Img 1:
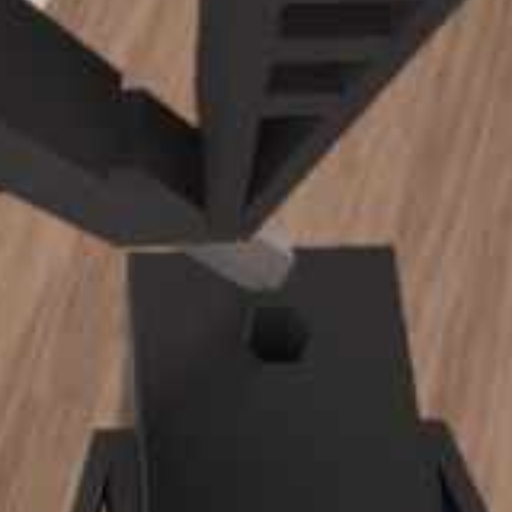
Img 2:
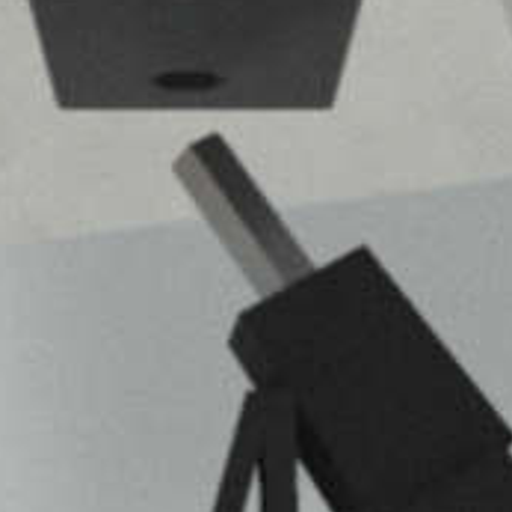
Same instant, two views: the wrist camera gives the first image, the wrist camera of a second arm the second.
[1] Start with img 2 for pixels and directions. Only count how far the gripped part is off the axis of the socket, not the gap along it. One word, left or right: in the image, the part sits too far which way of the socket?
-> right
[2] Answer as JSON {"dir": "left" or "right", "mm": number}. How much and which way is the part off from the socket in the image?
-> {"dir": "right", "mm": 1}
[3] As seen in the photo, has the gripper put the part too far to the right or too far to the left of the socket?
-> It has put it too far to the right.
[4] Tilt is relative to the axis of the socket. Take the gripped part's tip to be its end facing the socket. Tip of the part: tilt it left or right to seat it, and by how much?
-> Right by 33°
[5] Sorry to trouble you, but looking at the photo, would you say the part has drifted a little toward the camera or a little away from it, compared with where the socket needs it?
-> away
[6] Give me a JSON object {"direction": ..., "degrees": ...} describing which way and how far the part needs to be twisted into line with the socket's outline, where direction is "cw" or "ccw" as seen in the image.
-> {"direction": "ccw", "degrees": 14}
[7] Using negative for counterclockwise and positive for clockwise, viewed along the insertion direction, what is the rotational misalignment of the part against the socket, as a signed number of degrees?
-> +14°
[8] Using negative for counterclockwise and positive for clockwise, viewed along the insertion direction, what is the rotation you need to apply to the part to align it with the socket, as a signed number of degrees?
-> -14°
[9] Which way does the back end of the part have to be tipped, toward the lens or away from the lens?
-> Away from the lens
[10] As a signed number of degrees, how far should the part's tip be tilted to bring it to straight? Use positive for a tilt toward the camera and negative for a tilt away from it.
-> +11°
